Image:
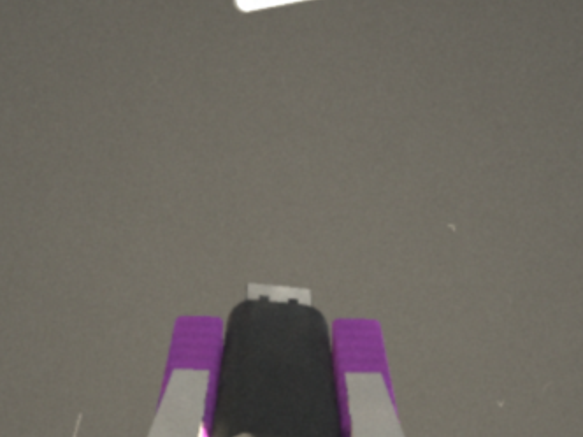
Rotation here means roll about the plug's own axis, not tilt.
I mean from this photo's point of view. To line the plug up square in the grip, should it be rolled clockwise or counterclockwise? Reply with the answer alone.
counterclockwise
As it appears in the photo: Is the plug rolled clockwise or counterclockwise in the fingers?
clockwise
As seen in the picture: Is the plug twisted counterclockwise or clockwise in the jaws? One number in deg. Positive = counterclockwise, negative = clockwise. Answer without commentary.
-5
